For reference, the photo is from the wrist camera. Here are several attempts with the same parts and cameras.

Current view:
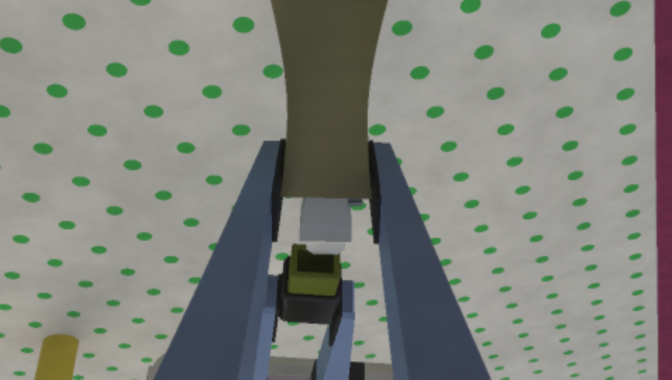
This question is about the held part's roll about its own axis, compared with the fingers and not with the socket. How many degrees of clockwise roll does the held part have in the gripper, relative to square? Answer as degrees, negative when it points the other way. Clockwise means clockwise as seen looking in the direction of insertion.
0.0
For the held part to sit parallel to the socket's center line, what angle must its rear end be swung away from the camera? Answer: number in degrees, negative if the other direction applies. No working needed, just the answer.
-7.6
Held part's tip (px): (325, 247)
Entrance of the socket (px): (315, 261)
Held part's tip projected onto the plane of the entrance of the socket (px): (321, 266)

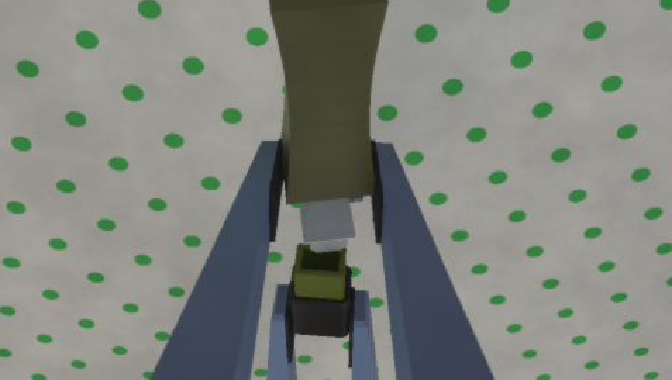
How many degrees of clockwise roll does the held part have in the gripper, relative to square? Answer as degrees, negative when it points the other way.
-7.8
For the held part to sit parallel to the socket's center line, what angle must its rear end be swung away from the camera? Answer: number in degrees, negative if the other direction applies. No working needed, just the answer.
2.0
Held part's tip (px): (327, 244)
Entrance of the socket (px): (320, 259)
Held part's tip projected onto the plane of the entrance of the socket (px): (327, 259)

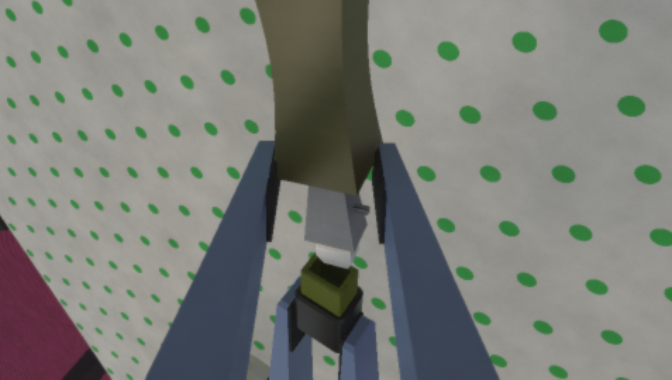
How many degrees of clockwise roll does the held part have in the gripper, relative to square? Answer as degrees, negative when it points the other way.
21.4
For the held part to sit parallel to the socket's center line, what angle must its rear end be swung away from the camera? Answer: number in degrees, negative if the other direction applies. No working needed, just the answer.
-9.6
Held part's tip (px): (338, 260)
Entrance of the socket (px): (329, 270)
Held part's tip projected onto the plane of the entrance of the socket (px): (337, 292)

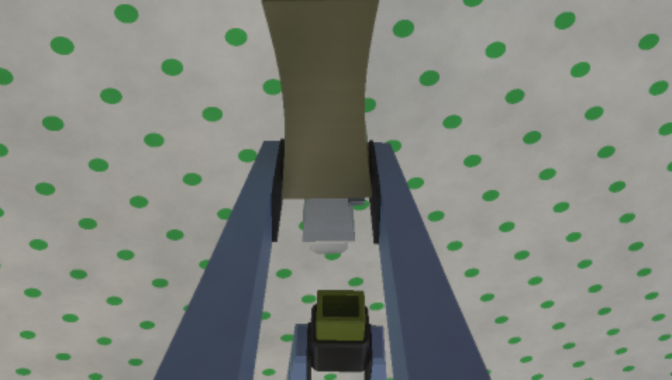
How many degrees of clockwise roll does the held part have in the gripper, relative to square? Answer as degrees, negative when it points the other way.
-1.2
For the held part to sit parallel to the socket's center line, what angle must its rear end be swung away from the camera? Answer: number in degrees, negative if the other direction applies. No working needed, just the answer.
-2.7
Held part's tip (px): (329, 247)
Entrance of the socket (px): (340, 305)
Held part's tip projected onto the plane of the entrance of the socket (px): (328, 292)

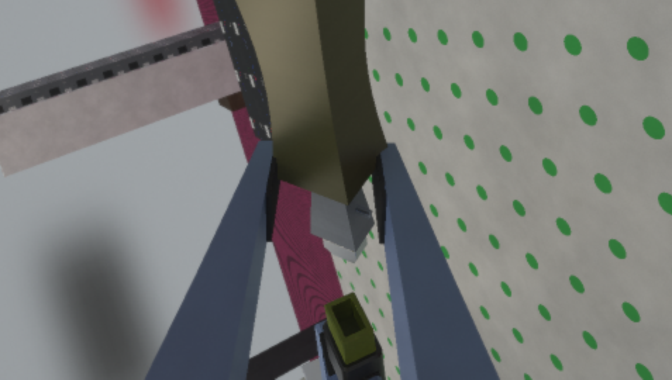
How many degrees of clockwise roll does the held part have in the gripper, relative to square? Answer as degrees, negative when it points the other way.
31.6
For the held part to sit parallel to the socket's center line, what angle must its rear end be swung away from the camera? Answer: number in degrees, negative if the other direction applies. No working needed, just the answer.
-3.2
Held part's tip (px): (347, 253)
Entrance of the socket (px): (348, 316)
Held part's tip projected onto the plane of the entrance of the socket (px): (356, 313)

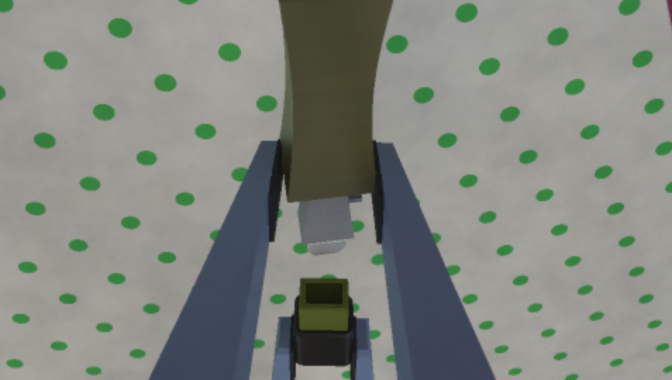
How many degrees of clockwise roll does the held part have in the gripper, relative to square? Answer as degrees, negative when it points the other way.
-9.6
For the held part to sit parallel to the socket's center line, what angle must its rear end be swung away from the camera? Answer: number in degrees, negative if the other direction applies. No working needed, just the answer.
0.0
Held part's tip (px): (325, 247)
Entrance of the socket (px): (323, 292)
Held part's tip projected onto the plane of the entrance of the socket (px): (324, 285)

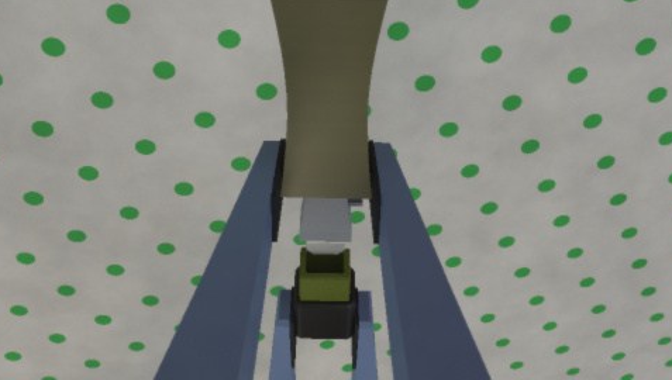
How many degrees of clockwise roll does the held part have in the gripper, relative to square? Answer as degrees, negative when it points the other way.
0.0
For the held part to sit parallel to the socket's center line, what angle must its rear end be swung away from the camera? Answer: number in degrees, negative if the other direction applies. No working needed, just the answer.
0.0
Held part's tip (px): (325, 247)
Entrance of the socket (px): (325, 262)
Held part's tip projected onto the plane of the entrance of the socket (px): (325, 262)

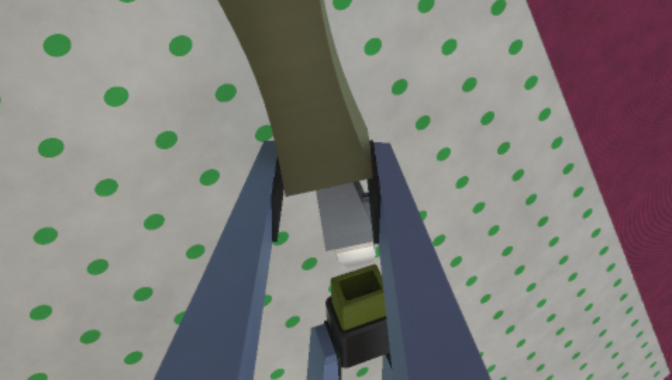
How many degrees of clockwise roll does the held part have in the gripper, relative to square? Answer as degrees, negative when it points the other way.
-1.8
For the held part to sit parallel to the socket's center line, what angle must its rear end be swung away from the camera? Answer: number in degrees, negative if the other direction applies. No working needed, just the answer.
-9.1
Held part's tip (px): (359, 259)
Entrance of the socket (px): (359, 284)
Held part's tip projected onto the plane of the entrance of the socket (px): (359, 289)
